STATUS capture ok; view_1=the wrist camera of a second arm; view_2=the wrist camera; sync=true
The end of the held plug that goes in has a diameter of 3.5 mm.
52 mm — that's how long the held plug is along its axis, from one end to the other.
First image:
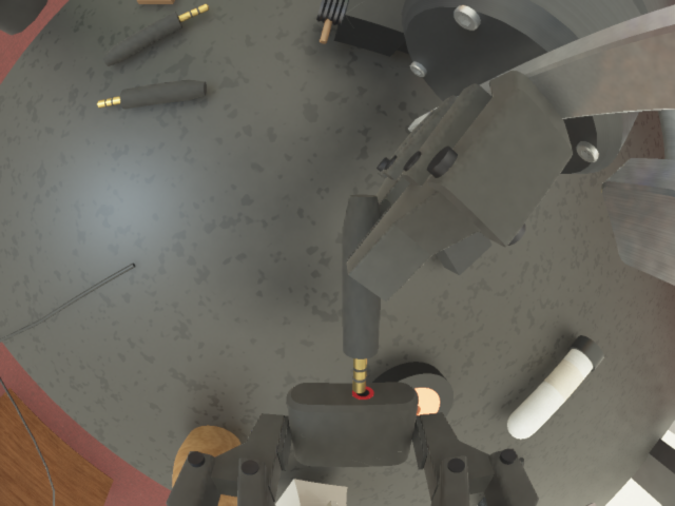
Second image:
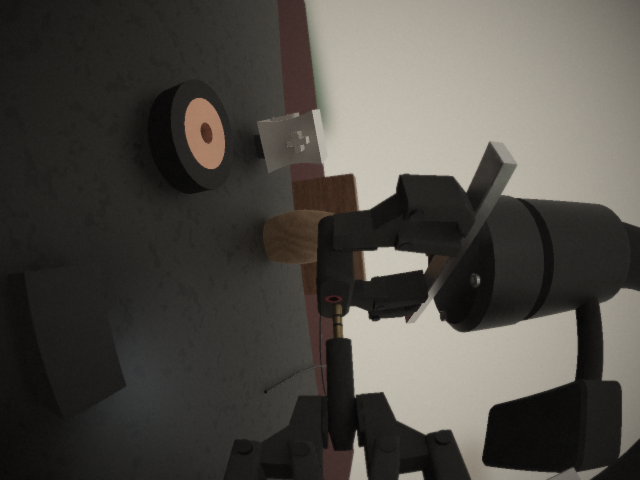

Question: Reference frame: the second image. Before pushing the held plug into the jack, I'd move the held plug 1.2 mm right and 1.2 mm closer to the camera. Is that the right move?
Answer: Not yet. That move goes the wrong way. Swing the held plug's back end 2° left, pivoting on its tip. Move the held plug 1.2 mm left and 1.2 mm closer to the camera. Then guide it straight in.
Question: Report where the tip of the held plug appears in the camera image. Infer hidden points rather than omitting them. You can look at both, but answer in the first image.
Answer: [359, 390]
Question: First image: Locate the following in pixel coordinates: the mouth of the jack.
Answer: [362, 392]
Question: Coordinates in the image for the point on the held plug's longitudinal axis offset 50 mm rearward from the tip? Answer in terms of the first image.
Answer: [363, 204]
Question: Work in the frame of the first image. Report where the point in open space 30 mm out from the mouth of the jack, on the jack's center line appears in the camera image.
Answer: [365, 295]
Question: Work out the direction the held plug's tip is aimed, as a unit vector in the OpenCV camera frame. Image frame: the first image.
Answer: [0.00, 0.96, 0.29]
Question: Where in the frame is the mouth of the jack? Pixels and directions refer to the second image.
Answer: [333, 299]
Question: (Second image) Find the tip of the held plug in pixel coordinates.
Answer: [336, 305]
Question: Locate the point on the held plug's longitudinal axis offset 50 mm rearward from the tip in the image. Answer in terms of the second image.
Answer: [342, 444]
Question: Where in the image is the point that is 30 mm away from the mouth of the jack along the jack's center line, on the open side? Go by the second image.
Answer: [333, 380]
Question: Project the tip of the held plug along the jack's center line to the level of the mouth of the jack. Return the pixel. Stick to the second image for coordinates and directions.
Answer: [336, 300]
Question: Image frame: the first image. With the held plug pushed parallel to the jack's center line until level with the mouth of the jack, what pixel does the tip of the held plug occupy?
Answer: [359, 395]
